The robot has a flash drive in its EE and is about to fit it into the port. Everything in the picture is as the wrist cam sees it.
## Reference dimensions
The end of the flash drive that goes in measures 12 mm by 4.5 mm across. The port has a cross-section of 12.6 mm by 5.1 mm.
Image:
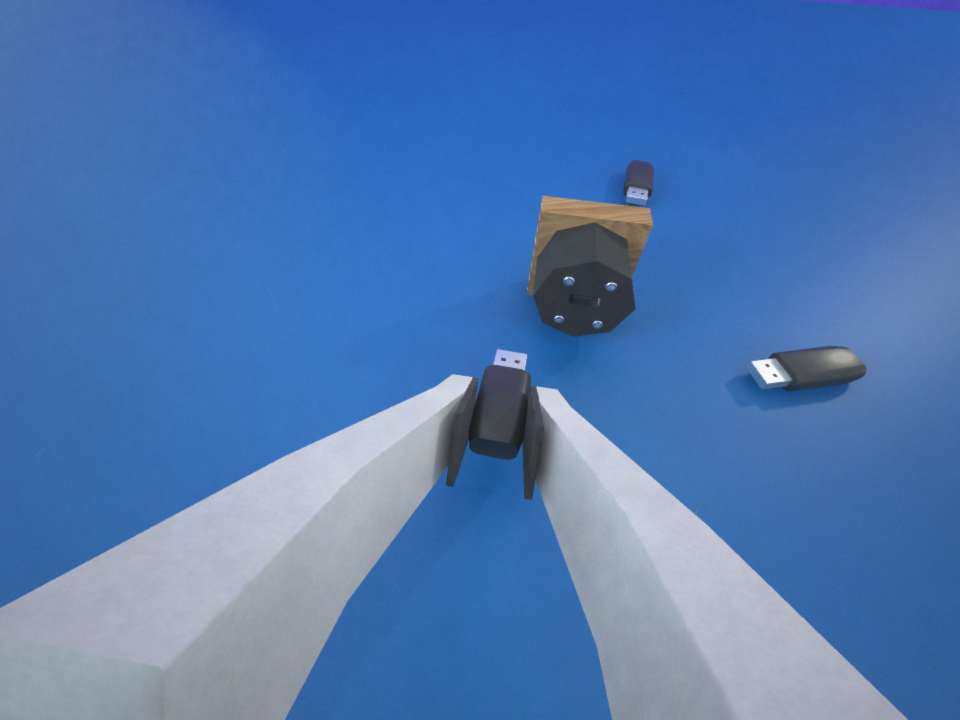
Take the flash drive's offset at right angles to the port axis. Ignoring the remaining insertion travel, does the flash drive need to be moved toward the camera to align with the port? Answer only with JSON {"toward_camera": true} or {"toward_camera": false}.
{"toward_camera": true}
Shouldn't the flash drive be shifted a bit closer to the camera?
Yes
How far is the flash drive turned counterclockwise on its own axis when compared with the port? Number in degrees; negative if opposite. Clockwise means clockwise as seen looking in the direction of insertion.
0
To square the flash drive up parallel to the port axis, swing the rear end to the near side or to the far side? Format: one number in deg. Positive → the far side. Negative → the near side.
10
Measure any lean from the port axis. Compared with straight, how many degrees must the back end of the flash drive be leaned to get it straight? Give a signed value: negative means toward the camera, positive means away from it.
+10°
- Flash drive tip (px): (511, 355)
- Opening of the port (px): (584, 300)
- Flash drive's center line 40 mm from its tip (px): (496, 433)
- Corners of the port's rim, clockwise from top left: (570, 294), (601, 298), (597, 307), (567, 303)
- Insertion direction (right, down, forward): [0.15, -0.76, 0.63]
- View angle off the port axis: 42°
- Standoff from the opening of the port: 28.0 mm
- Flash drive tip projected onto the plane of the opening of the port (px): (518, 307)
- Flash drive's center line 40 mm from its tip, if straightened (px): (499, 445)
